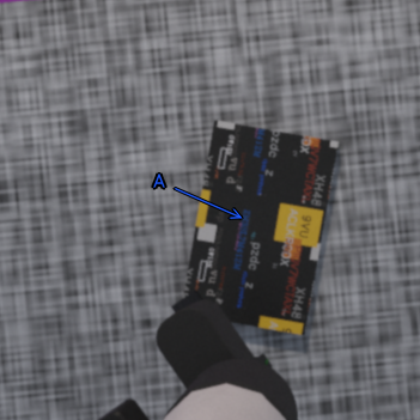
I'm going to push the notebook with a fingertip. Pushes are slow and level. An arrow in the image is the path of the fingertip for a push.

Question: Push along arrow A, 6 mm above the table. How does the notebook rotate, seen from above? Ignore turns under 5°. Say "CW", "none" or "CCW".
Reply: none
